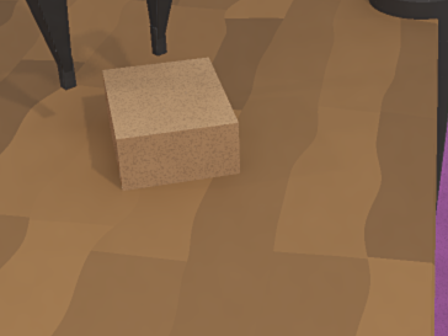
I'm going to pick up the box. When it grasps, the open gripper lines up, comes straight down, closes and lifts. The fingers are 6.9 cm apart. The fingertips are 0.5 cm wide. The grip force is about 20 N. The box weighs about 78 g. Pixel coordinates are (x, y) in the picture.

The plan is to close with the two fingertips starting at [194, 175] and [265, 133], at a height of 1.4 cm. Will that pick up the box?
No.
